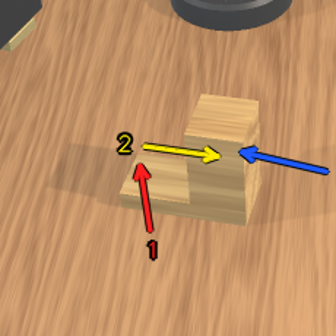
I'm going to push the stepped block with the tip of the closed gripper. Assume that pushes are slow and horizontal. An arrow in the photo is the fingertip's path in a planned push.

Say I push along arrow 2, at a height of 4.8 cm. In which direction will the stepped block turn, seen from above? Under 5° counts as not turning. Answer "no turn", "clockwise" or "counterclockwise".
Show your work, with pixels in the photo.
The push goes from [144, 146] to [217, 156].
In the photo, it goes mostly right.
The center of mass is at [212, 165]. Projected to the push's height, it's at [210, 137].
The push's line passes below the center of mass.
Pushing right, below the center of mass, turns it counterclockwise.
Answer: counterclockwise
